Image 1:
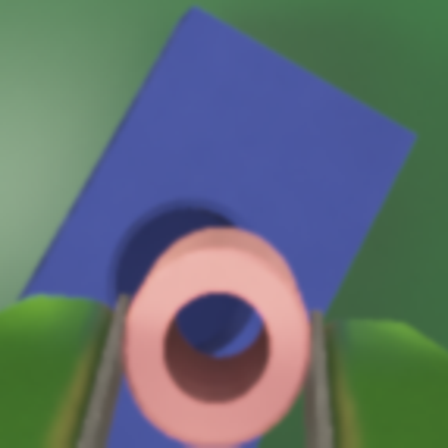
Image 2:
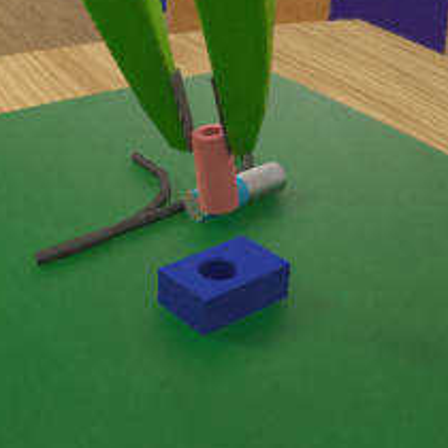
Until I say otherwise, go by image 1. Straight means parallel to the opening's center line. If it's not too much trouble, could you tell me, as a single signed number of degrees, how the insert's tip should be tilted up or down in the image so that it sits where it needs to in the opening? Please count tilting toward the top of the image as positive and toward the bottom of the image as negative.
-2°
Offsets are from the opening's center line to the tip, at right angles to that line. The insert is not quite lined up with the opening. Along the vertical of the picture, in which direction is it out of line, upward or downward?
Downward
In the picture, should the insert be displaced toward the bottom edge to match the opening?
No
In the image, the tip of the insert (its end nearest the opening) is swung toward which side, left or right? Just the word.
right
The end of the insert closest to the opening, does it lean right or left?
It leans right.
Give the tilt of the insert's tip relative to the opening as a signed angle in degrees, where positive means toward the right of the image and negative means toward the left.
+7°
